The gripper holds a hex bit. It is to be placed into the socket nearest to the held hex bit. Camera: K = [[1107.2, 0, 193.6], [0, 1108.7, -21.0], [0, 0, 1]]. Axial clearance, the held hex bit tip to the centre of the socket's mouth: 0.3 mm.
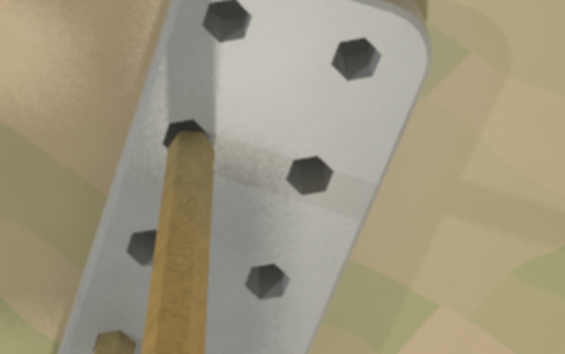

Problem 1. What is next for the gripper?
Twist the hex bit 14° counterclockwise, as seen from its tail end. Move the hex bit 1.1 mm left and 1.4 mm towards the camera. Then push it straight in.
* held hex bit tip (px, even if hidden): (191,148)
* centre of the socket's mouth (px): (186,139)
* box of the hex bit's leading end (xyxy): [172, 132, 210, 164]
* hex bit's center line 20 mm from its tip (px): (185,212)
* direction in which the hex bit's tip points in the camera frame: [0.04, -0.34, 0.94]
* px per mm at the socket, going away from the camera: 5.2
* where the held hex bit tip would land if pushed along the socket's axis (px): (191,147)
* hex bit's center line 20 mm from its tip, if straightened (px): (183,216)
